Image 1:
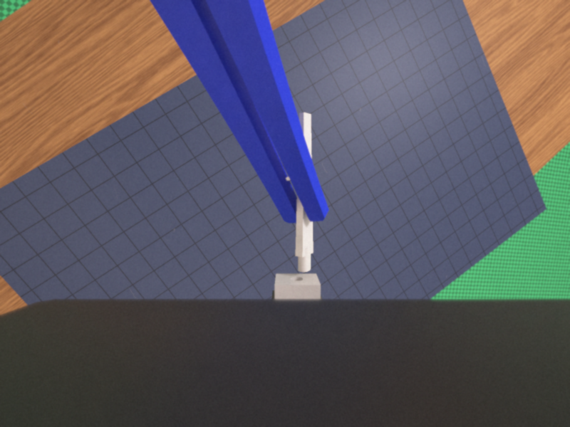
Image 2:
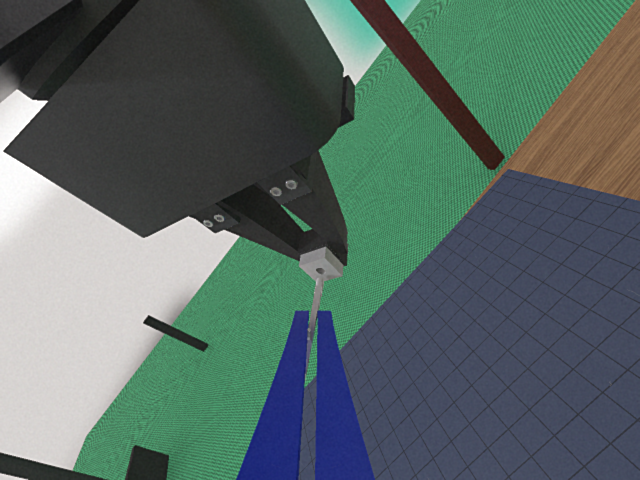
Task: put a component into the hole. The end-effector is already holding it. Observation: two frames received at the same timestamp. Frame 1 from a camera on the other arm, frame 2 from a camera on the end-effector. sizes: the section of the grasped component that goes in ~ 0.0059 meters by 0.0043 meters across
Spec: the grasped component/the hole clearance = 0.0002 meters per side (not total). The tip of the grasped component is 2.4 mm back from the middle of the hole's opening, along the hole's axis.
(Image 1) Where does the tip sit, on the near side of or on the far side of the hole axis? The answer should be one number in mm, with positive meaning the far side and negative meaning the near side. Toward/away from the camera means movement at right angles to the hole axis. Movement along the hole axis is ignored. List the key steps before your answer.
Image 1: tip at (304,270), hole at (296,278)
Image 2: tip at (320,280), hole at (320,271)
Let g be the gap along the axis, d the offset away from image 1's camera, and s the offset to the right in image 1
s ≈ 3.0 mm
In image 1 it looks 3.5 mm out along the axis: 0.97 g + 0.24 d = 3.5
In image 2 it looks 0.4 mm across the axis (right is positive): 0.57 d - 0.82 s = 0.4
Solving: g = 2.4 mm, d = 5.0 mm
So: 5.0
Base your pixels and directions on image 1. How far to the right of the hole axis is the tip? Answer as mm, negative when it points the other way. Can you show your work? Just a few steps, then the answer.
Tip at (304,270), hole at (296,278)
Gap along the axis ≈ 2.4 mm
Pushed straight in, it lands at (304,275)
Its miss has a component of 7.4 px right
Scale that way ≈ 2.47 px/mm
Offset = 7.4 / 2.47 = 3.0 mm
So: 3.0
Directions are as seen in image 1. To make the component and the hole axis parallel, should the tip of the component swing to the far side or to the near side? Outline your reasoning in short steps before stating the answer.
If it were straight, the component would be seen about 78° from end-on
It's seen about 73° from end-on
Its rear end leans 78 - 73 = 5° to the near side, so its tip points to the far side
So: Near side
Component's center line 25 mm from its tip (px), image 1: (304,209)
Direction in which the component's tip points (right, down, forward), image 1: [0.00, 0.99, 0.13]
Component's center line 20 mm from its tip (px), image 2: (314,310)
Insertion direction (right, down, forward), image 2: [0.10, -0.76, 0.64]
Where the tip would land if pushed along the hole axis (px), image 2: (320,277)
